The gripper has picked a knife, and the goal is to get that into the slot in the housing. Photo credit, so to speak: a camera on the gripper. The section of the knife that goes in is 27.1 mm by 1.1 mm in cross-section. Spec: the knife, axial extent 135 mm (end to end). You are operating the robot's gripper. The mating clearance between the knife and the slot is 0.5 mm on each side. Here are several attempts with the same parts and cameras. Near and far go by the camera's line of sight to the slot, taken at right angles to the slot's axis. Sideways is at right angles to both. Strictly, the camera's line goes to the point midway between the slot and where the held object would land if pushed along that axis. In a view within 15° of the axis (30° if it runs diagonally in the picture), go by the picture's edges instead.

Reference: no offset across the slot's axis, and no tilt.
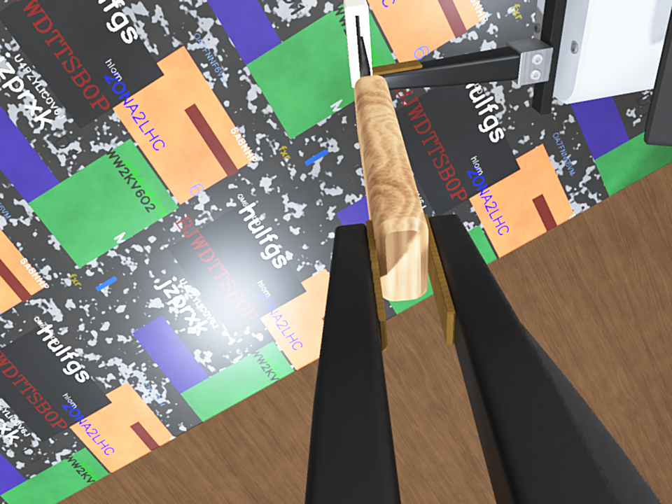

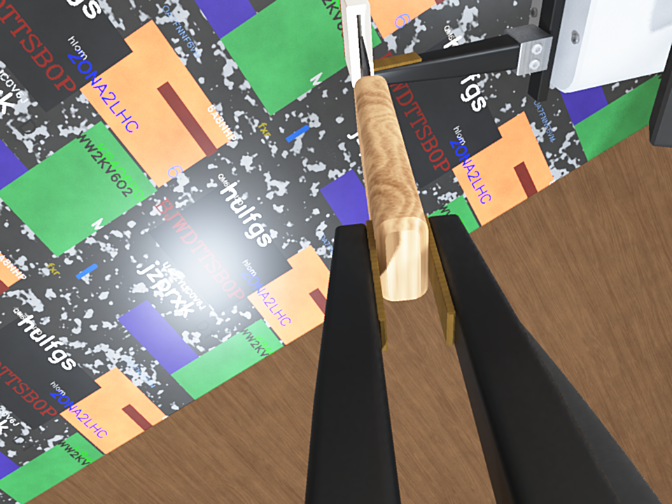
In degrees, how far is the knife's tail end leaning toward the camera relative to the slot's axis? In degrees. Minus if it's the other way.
+7
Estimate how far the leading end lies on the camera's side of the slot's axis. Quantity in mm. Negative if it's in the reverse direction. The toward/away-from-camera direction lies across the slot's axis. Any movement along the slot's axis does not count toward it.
-1.8
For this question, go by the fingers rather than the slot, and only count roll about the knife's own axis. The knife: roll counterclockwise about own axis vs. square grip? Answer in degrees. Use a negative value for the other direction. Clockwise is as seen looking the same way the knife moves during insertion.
0
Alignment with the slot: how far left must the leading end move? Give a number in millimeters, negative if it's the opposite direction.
-1.4

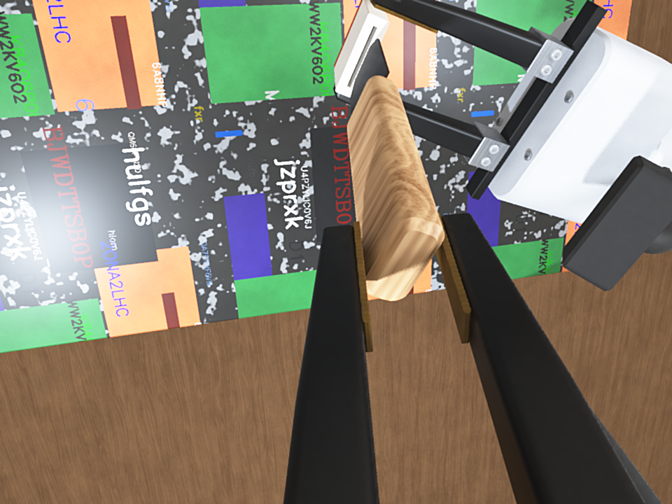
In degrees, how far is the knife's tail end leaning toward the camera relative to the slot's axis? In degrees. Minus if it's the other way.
0
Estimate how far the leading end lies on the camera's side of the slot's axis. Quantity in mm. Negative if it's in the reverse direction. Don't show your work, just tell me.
0.0
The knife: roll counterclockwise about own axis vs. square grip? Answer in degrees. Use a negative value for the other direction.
-29
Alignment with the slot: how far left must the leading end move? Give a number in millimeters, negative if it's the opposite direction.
0.0

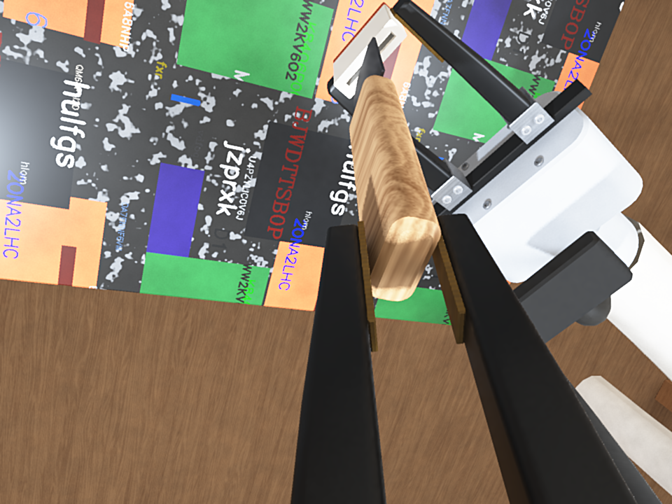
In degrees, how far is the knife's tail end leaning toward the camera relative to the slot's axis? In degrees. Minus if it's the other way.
-2
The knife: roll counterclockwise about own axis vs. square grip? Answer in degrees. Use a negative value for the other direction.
-22
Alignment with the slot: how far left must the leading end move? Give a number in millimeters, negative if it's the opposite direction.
-3.0

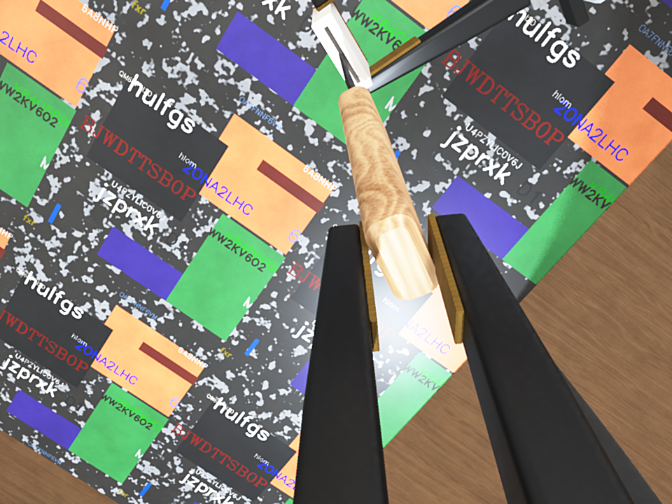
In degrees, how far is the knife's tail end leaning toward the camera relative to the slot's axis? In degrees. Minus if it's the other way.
+1
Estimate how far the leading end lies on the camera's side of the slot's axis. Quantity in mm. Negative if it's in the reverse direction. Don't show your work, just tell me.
-6.6
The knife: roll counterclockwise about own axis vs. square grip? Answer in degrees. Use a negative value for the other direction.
+19
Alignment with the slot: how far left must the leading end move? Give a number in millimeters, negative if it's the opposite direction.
+2.6

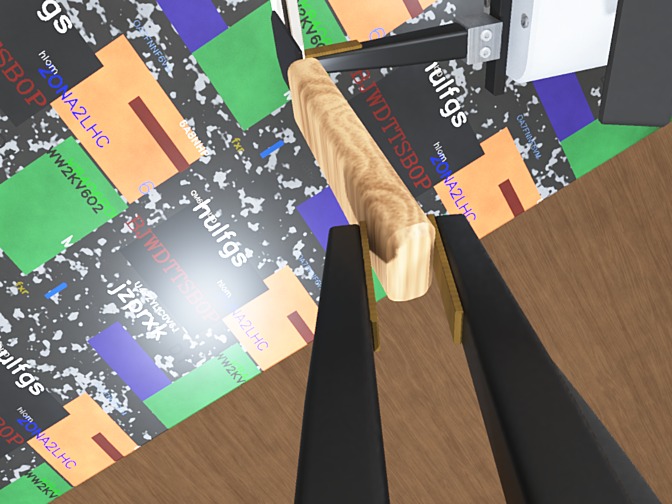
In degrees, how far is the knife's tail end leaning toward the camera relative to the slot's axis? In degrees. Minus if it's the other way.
-4
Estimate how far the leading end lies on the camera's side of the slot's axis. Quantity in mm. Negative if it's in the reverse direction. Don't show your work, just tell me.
-2.0
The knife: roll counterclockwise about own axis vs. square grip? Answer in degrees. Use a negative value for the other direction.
-1
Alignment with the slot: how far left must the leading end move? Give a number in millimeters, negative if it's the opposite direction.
-5.3

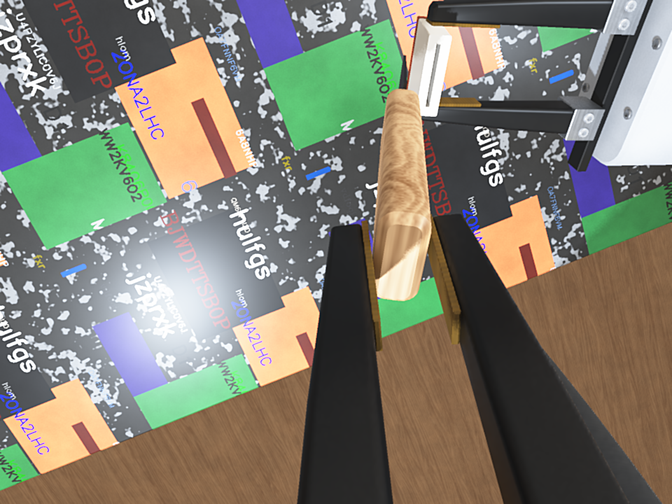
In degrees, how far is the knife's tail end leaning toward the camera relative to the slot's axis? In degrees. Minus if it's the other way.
+6
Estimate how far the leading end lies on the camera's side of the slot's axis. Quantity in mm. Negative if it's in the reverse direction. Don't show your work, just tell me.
+8.0
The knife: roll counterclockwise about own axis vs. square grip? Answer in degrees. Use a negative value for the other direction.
-11
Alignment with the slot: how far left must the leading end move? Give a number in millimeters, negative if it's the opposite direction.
-13.6

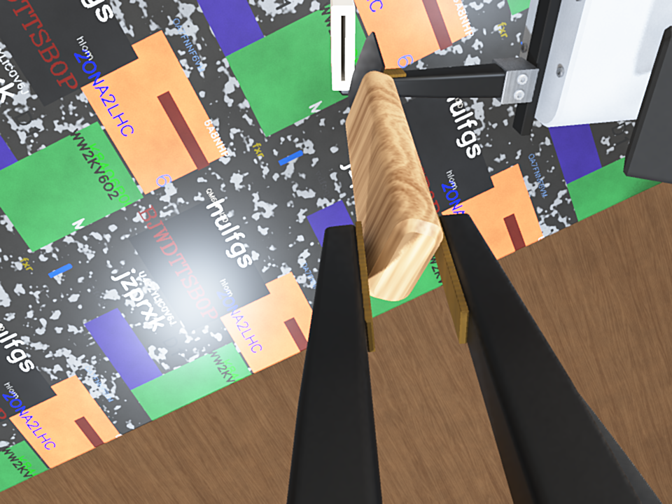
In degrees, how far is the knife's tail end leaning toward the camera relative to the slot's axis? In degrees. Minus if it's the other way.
-1
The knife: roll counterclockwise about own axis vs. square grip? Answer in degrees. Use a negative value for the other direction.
-26
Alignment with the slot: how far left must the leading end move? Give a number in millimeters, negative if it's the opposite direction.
+6.3
